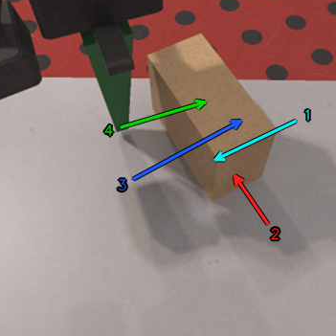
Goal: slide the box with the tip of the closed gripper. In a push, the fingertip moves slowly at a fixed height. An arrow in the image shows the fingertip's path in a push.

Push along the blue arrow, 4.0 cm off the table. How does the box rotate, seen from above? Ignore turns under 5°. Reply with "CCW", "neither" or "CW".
CCW
